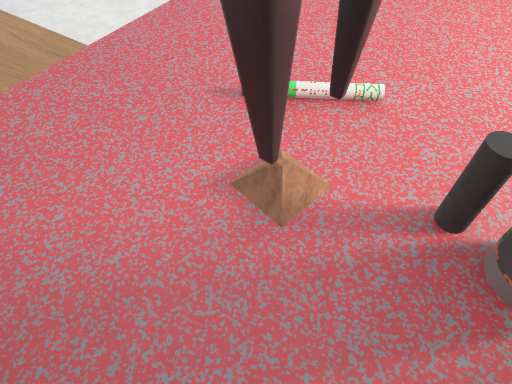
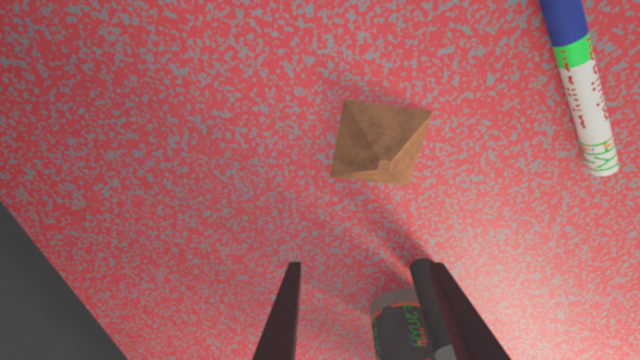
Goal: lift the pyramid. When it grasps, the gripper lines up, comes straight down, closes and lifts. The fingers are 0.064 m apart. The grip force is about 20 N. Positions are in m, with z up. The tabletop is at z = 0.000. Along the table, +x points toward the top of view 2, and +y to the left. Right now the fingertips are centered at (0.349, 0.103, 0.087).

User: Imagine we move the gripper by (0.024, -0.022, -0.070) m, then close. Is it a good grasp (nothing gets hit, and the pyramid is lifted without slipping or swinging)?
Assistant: No

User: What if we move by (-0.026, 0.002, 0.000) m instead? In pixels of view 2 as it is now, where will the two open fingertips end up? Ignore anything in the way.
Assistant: (299, 299) and (417, 300)

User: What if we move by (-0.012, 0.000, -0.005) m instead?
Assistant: (302, 274) and (422, 275)
